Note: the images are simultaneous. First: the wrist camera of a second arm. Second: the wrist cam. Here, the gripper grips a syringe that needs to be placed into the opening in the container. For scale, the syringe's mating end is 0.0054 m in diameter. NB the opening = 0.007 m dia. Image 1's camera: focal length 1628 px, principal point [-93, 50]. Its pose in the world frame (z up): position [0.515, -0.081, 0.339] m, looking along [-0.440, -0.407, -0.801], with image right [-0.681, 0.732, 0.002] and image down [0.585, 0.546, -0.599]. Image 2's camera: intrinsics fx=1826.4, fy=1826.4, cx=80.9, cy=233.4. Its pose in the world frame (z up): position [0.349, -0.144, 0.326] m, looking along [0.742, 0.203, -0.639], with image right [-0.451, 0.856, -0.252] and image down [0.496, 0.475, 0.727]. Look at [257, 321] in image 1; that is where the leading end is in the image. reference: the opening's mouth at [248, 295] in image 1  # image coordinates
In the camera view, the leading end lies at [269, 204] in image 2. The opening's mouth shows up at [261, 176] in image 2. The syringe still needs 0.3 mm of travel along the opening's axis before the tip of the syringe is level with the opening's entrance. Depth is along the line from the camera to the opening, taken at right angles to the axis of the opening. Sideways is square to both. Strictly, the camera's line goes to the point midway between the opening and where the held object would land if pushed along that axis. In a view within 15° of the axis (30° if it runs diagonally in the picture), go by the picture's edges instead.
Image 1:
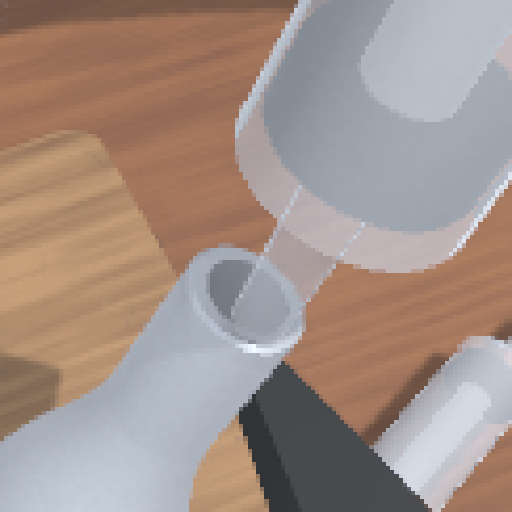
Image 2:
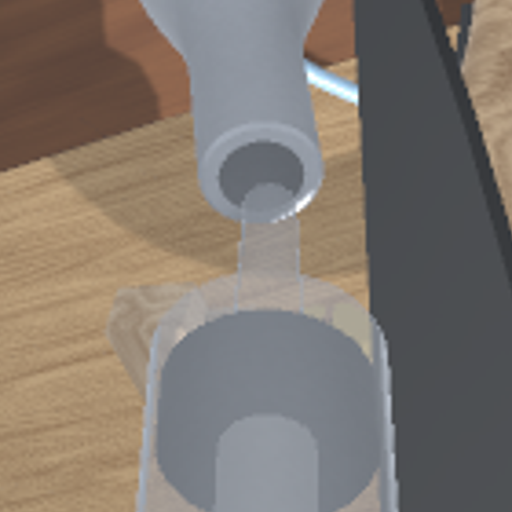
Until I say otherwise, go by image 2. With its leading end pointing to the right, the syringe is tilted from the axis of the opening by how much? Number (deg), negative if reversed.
5

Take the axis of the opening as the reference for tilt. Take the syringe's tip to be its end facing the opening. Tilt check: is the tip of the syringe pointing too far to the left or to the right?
right

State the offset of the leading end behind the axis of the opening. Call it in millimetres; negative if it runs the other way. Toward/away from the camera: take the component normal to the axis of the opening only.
3

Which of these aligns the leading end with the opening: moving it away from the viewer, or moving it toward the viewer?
toward

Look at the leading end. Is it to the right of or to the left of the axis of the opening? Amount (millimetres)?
0 mm
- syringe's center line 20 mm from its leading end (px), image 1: [360, 159]
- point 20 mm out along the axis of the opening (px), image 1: [370, 135]
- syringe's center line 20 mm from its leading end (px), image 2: [267, 370]
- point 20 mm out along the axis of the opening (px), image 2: [282, 336]
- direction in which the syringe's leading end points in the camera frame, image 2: [0.09, -0.62, 0.78]
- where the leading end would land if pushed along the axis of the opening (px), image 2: [269, 201]
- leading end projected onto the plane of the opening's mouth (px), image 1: [255, 323]
